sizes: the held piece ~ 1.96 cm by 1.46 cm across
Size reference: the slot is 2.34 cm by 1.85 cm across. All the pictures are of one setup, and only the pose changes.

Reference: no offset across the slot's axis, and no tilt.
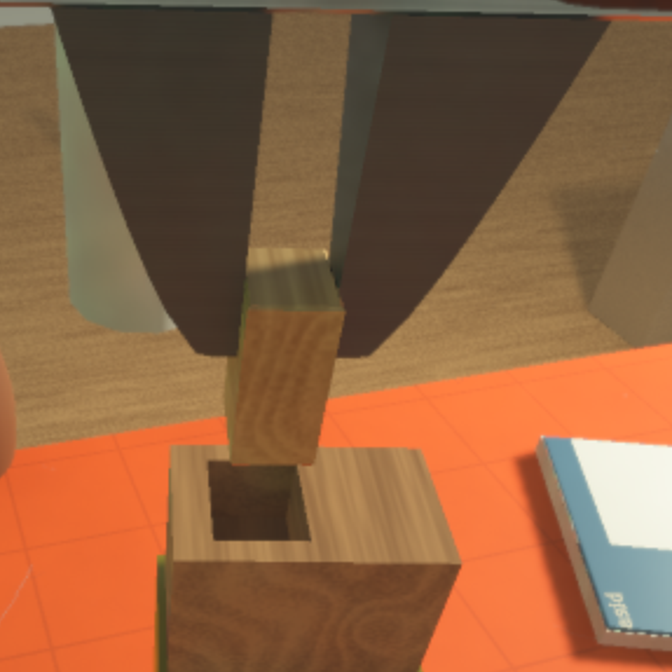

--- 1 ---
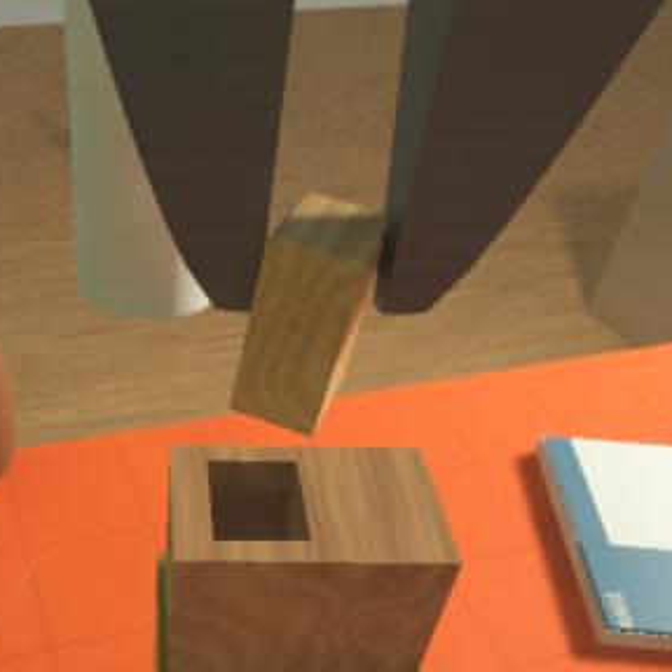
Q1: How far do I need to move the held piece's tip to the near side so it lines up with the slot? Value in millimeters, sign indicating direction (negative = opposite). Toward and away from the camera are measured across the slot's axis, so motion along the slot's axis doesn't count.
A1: -1
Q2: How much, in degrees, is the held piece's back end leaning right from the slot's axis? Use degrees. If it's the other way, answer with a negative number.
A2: 6
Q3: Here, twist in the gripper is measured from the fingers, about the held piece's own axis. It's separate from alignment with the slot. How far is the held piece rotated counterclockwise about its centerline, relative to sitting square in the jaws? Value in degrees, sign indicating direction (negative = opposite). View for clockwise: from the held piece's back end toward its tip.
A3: -24
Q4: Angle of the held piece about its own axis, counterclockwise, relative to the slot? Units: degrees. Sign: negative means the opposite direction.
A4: -24
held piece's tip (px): (286, 396)

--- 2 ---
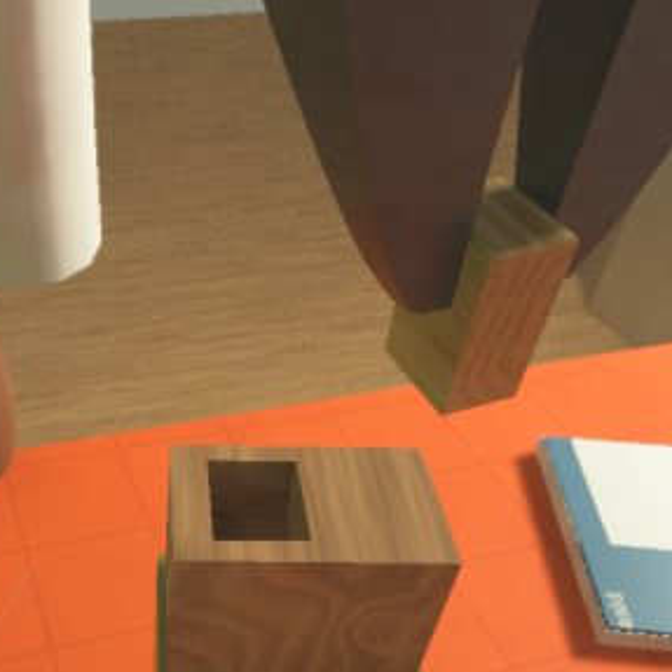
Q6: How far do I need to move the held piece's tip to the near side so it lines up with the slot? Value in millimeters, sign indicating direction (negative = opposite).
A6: 14
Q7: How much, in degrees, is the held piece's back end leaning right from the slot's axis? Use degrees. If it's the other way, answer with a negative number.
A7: 0
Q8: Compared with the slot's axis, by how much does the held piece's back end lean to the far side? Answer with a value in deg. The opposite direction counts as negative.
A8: -6
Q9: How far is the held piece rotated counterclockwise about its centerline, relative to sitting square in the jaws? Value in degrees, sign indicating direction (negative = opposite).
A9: 0
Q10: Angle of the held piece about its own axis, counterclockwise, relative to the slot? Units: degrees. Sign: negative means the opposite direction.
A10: 19
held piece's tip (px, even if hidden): (446, 374)

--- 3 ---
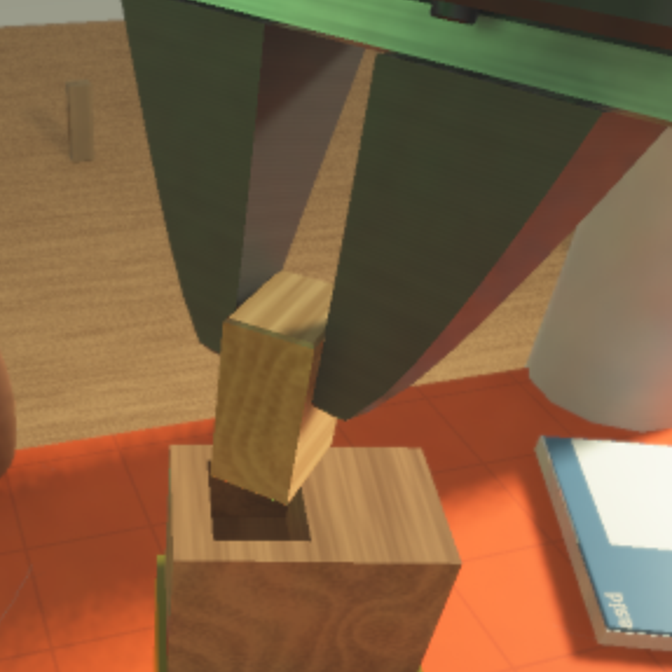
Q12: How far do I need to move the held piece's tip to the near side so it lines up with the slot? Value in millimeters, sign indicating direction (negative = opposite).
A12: -6
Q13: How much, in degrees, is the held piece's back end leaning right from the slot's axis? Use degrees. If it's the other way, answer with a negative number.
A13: 0
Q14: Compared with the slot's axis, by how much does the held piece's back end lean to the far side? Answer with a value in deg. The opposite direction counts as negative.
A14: 1
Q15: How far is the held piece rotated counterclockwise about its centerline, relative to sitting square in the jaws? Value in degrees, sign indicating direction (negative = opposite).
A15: 15
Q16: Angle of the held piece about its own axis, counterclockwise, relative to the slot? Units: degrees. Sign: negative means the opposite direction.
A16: -31
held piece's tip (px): (271, 462)
